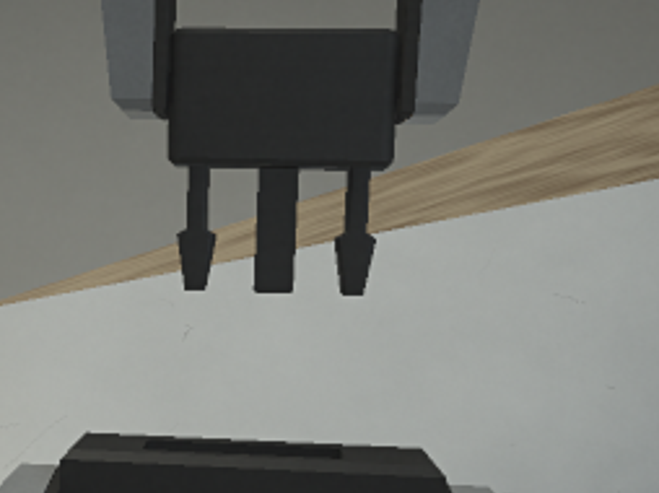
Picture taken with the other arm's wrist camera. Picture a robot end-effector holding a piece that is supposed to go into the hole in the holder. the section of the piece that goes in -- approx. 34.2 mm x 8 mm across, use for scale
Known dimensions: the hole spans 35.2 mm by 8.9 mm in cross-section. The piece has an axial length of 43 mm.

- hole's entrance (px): (242, 449)
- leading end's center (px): (272, 292)
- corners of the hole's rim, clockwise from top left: (147, 439), (341, 448), (345, 459), (141, 449)
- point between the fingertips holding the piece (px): (280, 117)
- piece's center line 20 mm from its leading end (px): (278, 176)
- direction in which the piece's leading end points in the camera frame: [-0.03, 0.99, 0.16]
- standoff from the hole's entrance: 27.7 mm
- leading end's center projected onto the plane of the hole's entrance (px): (265, 446)
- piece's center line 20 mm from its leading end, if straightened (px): (278, 176)

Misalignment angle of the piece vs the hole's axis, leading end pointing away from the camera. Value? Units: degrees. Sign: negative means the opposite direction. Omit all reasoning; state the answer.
0.4

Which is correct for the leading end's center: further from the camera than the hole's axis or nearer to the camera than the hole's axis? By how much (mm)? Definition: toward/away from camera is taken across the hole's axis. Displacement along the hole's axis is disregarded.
Can't tell exactly from this view: somewhere between 4.0 mm nearer and 6.0 mm further. A closer look or another angle would help.
